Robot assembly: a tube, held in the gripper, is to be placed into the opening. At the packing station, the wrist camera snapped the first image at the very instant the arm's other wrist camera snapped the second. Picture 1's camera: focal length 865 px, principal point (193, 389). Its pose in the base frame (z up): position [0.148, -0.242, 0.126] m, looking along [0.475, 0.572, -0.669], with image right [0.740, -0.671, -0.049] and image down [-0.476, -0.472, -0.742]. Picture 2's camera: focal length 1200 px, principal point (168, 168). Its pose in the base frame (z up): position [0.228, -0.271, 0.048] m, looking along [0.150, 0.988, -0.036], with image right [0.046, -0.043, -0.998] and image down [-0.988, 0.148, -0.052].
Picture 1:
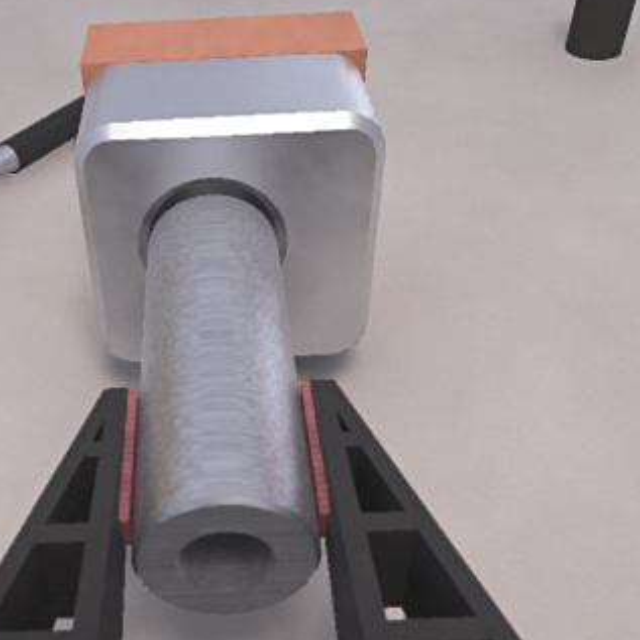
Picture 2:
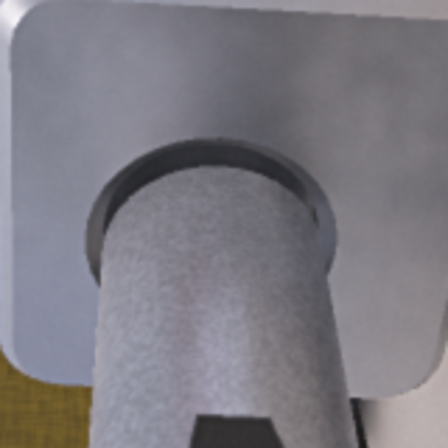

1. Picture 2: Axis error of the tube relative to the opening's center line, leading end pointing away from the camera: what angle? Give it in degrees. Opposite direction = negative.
0
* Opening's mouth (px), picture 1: (212, 245)
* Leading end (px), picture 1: (212, 252)
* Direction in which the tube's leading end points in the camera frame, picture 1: [-0.01, -0.67, 0.74]
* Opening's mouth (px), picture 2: (211, 244)
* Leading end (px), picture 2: (212, 258)
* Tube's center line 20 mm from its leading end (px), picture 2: (219, 387)
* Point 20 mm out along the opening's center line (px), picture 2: (217, 370)
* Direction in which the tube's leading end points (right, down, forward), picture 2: [0.00, -0.55, 0.84]
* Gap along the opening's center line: 2.3 mm
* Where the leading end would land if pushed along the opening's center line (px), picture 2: (211, 245)
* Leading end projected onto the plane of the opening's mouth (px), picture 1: (212, 245)
